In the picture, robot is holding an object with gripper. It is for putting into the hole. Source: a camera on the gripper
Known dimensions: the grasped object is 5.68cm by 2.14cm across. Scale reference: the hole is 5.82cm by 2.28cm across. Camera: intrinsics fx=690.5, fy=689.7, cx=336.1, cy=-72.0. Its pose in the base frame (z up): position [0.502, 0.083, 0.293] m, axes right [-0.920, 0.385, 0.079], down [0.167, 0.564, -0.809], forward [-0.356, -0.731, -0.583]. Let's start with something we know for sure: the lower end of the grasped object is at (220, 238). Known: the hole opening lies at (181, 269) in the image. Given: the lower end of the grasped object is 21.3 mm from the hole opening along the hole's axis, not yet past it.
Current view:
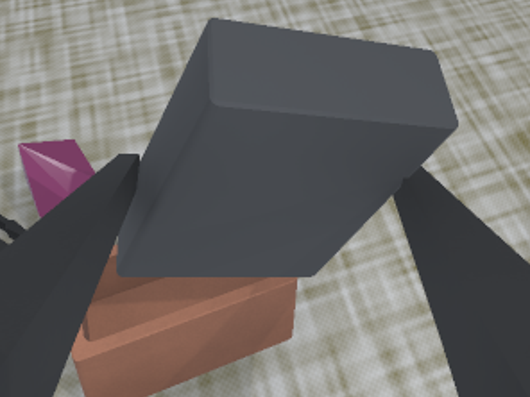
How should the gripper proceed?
Tilt the object's upper end 18° left and 8° away from the camera, pivoting on its lower end. Roll it 12° counterclockwise, as seen from its upper end. Shift the object 11.7 mm left and 4.4 mm away from the camera. Then guide it straight in.
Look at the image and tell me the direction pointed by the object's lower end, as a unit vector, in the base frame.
[0.28, -0.19, -0.94]
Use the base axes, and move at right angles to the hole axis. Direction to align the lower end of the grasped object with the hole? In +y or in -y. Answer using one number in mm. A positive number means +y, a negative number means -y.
-6.4
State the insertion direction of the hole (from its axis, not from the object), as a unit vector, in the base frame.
[0.00, 0.00, -1.00]
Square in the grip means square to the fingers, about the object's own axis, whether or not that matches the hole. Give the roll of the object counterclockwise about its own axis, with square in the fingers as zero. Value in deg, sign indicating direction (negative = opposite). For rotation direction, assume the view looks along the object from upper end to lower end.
7
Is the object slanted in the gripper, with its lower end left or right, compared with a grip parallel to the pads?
left
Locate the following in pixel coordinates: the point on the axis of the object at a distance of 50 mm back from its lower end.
(284, 147)
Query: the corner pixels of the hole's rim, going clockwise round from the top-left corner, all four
(75, 267), (262, 207), (285, 271), (84, 344)
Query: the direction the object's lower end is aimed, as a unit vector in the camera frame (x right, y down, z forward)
[-0.41, 0.70, 0.59]
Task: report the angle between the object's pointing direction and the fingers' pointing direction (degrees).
55°
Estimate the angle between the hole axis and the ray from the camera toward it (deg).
28°
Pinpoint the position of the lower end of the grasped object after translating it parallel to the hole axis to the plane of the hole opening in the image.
(221, 277)
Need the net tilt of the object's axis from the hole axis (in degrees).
20°
